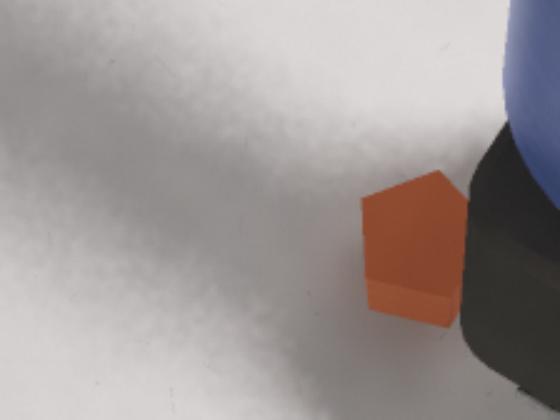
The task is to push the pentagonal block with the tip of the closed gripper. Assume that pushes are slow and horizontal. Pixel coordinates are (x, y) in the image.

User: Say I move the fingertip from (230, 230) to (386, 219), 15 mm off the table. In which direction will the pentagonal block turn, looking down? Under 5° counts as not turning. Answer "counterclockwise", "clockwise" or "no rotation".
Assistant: clockwise
